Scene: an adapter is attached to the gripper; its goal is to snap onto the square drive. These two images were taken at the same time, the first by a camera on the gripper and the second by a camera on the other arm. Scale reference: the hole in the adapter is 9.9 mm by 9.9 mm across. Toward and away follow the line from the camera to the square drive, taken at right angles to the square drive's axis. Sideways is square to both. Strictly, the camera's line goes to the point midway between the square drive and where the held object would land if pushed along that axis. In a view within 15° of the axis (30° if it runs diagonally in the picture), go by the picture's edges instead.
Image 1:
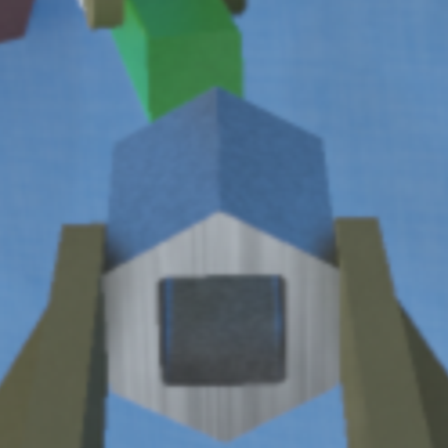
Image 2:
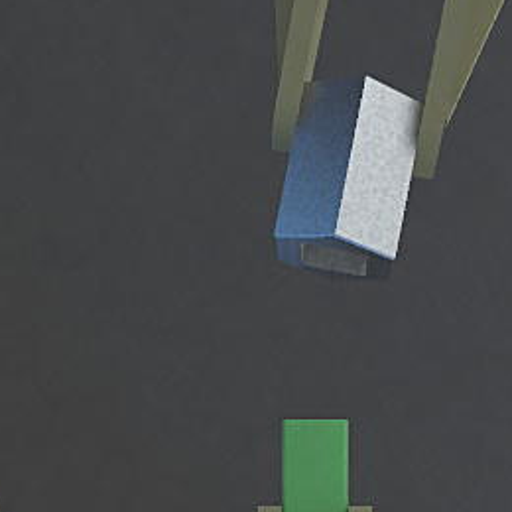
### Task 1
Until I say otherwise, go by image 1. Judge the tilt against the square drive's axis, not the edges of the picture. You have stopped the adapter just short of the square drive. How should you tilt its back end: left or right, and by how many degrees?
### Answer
Right, 10°
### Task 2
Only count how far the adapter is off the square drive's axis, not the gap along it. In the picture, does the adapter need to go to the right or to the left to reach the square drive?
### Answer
It needs to go to the right.
